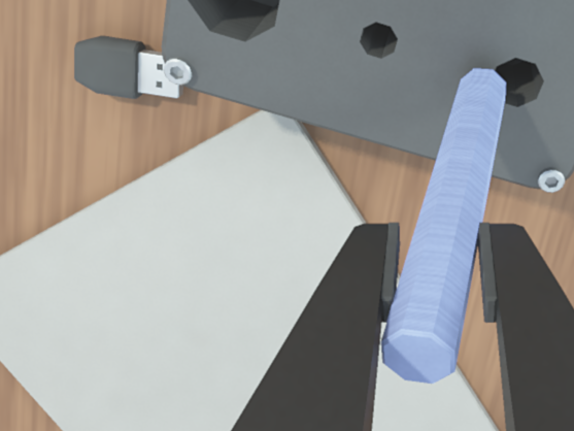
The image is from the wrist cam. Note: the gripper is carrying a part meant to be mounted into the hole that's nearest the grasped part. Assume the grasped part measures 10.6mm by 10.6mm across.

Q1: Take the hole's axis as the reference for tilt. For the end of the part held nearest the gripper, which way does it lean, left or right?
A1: left

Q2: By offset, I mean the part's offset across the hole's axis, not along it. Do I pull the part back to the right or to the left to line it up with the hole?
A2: right

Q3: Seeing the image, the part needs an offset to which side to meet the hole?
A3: The right

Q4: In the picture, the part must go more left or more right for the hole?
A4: More right

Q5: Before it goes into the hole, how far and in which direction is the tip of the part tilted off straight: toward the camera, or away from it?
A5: 2° toward the camera

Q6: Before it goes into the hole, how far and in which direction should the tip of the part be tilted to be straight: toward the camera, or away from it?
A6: 2° away from the camera

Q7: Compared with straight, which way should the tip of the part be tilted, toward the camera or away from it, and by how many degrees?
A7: Away from the camera, 2°

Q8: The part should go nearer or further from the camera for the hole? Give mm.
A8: Further, 1.1 mm.
